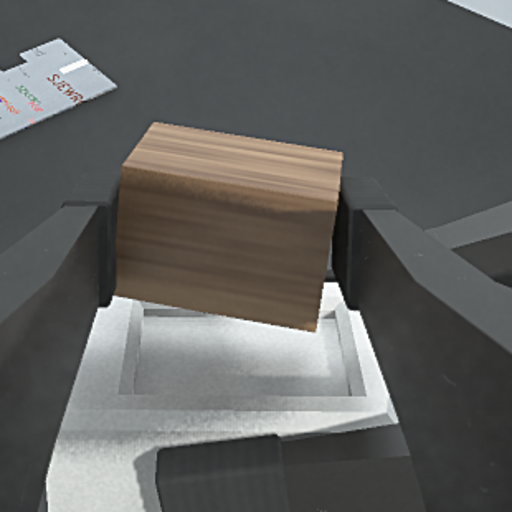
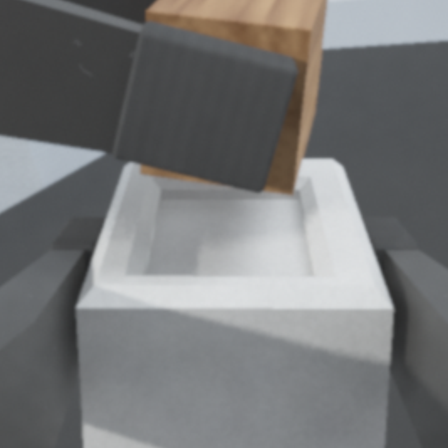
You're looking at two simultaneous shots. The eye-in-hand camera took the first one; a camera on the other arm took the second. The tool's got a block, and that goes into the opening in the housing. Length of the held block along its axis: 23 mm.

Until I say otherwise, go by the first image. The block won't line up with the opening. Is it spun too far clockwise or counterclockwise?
It's spun 9.6° too far clockwise.

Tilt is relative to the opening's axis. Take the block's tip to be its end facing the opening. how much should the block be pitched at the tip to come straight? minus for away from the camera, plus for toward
-4.1°

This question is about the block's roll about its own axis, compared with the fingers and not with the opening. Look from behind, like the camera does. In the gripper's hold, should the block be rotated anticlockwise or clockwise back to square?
It should be rotated anticlockwise by 9.4 degrees.

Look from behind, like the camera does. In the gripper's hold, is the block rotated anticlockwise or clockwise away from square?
It's rotated clockwise by 9.4 degrees.

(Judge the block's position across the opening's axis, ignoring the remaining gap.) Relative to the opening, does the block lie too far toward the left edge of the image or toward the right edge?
It lies too far toward the left edge.

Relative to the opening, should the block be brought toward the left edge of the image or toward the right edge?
It should be brought toward the right edge.

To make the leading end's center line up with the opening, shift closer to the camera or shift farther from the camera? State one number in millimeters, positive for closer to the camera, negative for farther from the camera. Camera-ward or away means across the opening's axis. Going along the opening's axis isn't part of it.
0.8

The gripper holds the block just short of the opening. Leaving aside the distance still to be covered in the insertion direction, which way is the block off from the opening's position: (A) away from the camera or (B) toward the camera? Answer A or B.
A

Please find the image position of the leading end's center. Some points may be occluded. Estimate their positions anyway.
[222, 282]

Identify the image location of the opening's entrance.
[241, 341]

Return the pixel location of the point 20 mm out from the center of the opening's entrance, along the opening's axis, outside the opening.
[244, 242]

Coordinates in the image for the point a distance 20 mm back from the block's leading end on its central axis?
[236, 175]

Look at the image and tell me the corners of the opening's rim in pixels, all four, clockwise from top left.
[143, 300], [336, 302], [352, 388], [131, 386]

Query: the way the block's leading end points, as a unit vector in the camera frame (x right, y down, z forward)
[-0.11, 0.94, 0.33]

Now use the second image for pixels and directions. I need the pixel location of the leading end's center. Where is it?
[236, 140]

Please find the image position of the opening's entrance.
[230, 219]

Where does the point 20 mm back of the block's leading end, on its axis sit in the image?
[246, 11]

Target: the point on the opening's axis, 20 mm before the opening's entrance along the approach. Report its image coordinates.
[230, 91]

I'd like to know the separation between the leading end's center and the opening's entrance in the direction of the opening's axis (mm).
11.5 mm

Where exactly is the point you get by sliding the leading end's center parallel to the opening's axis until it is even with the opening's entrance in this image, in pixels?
[235, 211]

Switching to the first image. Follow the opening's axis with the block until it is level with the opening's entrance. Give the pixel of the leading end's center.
[221, 337]

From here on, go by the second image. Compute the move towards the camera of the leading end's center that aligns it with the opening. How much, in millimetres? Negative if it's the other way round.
3.4
